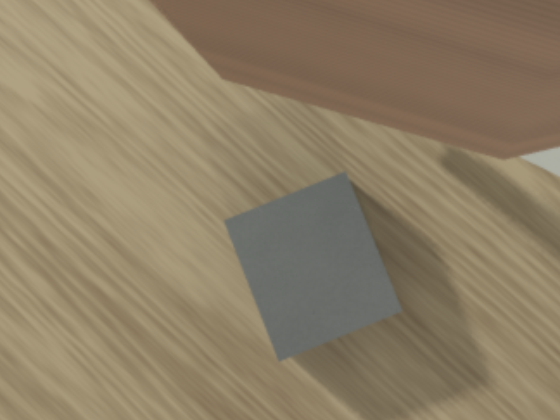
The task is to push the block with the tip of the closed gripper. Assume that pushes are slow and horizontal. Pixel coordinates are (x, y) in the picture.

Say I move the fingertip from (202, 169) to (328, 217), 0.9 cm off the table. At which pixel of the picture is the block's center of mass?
(314, 264)

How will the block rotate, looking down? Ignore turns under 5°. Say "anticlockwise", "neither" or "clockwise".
clockwise
